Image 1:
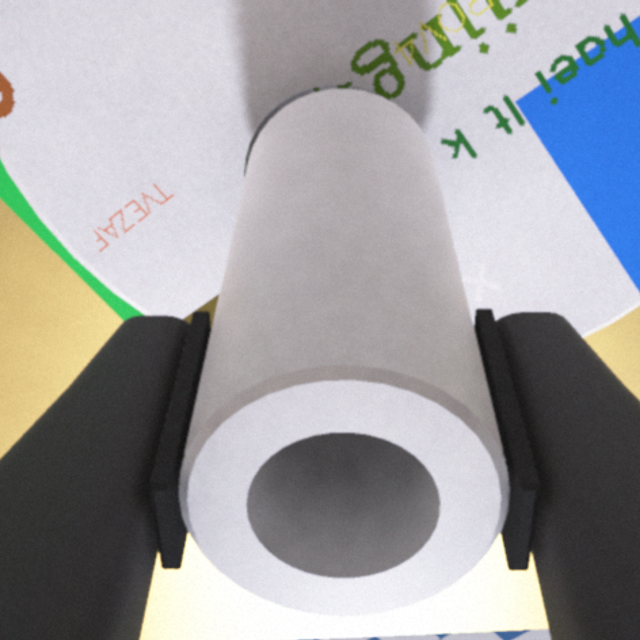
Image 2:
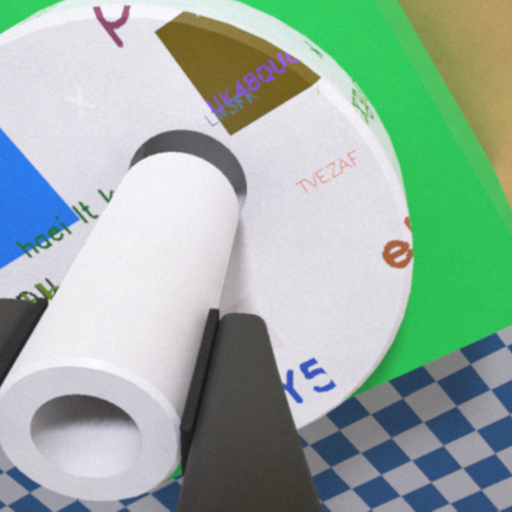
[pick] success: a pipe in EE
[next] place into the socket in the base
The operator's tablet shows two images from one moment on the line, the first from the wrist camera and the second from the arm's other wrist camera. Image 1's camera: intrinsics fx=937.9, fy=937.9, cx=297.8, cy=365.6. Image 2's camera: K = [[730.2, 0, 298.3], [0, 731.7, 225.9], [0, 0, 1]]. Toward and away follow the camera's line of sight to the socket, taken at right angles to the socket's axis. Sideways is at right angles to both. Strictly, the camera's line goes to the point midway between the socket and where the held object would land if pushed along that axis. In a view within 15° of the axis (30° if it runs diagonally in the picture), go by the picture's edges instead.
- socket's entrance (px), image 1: (335, 176)
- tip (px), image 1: (340, 182)
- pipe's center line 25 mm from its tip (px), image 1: (341, 276)
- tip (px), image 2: (178, 208)
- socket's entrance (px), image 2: (187, 186)
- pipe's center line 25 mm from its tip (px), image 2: (150, 278)
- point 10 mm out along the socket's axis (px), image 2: (177, 209)
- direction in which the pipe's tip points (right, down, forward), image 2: [0.04, -0.48, 0.88]
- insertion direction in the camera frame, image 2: [0.06, -0.48, 0.88]
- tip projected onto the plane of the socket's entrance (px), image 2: (184, 193)
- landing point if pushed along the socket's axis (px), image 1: (339, 163)
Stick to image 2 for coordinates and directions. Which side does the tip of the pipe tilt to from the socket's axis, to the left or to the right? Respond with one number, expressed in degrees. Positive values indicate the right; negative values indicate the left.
-1
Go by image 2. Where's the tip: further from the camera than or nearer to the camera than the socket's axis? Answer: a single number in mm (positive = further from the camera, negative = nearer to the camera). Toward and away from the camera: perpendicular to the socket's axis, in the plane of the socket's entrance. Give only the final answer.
1.8
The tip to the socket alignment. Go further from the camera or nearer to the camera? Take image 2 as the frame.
nearer
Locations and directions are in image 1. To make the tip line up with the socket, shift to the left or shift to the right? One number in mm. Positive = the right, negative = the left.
-0.6
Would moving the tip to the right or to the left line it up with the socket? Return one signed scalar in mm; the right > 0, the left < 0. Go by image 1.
-0.6
